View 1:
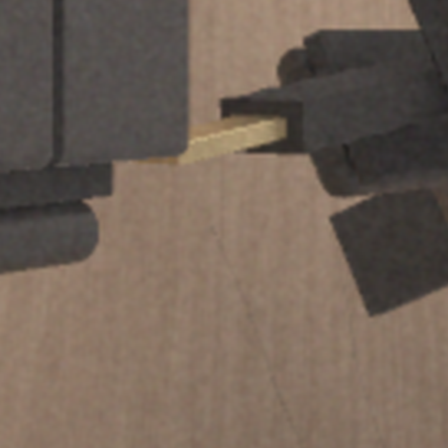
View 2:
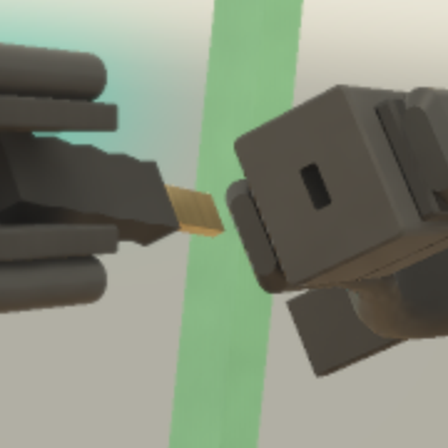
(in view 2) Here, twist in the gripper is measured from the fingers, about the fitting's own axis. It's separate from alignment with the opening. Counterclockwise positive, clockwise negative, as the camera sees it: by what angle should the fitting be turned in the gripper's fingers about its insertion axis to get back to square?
-25°
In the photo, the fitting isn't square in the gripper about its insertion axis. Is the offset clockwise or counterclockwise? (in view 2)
Counterclockwise
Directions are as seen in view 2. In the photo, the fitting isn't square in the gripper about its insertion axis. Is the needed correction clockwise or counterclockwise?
Clockwise
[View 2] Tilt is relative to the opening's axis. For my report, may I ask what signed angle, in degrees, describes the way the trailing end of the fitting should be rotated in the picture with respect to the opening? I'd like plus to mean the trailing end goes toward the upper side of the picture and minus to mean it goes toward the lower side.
-6°
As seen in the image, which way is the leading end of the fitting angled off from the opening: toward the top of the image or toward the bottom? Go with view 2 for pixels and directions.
bottom
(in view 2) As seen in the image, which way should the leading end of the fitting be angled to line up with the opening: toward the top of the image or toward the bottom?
top
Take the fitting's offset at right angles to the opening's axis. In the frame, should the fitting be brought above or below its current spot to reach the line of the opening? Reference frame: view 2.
Above
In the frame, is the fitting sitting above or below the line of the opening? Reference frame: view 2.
Below
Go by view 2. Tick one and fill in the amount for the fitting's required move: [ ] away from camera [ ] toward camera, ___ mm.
Toward camera, 7 mm
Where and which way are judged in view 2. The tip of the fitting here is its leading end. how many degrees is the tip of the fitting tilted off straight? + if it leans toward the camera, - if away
-4°
